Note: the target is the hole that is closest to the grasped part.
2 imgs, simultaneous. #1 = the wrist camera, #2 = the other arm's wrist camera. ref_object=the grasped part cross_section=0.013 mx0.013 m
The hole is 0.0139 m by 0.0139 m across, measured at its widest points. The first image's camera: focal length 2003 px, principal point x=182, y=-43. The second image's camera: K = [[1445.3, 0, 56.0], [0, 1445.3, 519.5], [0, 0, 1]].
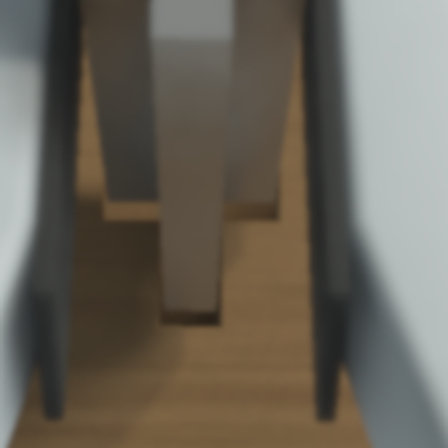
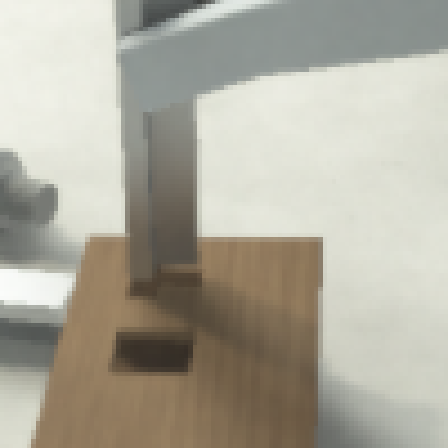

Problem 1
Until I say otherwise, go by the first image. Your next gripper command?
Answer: It's lined up and straight, so guide it straight in.
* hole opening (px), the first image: x=190, y=239
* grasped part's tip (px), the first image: x=190, y=227
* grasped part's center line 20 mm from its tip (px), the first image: x=191, y=151
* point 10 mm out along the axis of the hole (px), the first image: x=191, y=204
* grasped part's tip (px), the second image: x=165, y=261
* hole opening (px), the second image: x=166, y=278
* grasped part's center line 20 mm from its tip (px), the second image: x=162, y=168
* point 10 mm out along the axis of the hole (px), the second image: x=164, y=233
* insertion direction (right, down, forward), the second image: [0.08, 0.76, 0.65]
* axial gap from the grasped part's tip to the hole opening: 4 mm
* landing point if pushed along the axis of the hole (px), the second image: x=166, y=278
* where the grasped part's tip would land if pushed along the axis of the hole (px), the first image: x=190, y=239
